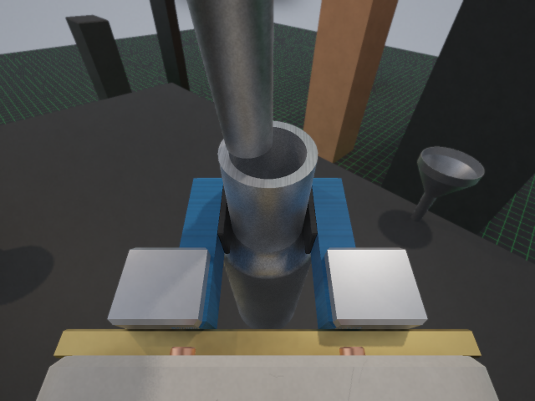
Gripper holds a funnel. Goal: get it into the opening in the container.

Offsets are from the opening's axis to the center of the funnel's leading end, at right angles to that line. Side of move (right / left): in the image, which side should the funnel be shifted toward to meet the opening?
Right

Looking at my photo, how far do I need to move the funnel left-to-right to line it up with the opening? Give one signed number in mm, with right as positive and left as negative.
+5 mm

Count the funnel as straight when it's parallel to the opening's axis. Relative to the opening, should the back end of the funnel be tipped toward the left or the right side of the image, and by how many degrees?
Toward the right side, 3 degrees

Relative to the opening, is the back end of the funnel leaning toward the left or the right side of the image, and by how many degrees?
Toward the left side, 3 degrees

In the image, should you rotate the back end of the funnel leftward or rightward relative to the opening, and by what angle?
Rightward, 3°
